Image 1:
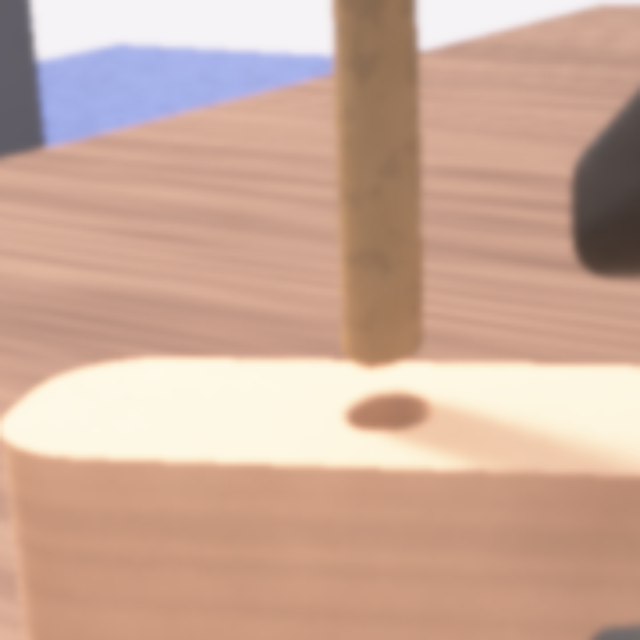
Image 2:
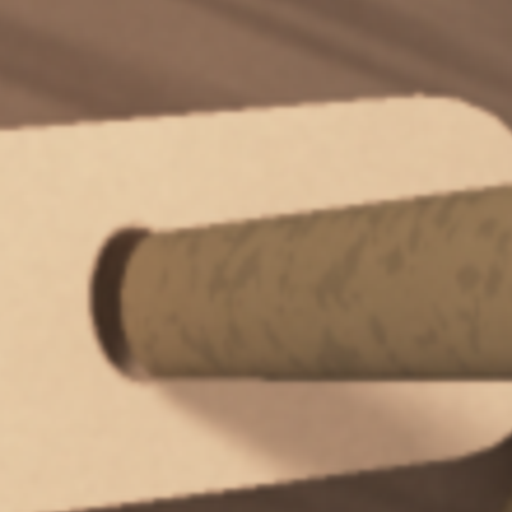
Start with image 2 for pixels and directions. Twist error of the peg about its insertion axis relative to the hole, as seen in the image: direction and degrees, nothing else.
clockwise 5°

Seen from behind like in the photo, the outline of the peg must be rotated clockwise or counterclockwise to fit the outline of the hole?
counterclockwise
